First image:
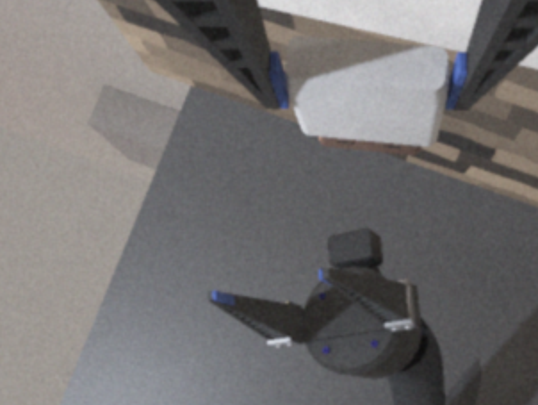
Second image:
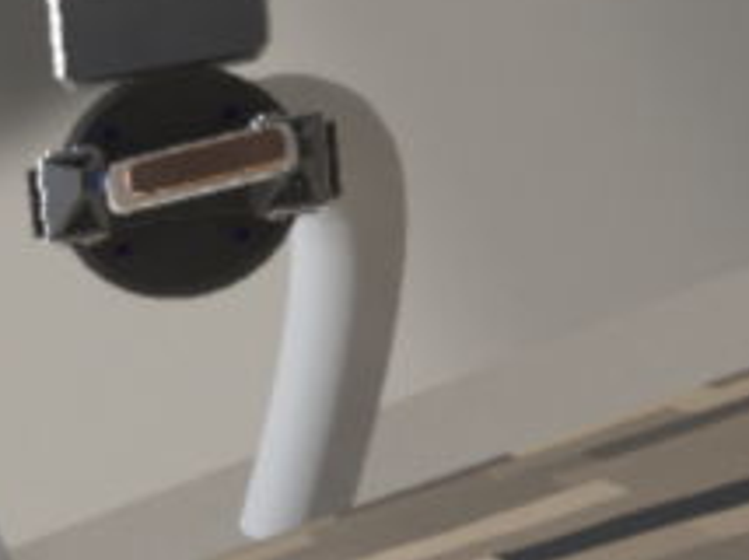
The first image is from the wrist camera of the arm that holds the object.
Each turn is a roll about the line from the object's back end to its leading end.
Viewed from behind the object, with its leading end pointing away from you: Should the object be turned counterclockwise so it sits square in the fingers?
yes
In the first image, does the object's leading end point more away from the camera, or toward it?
away
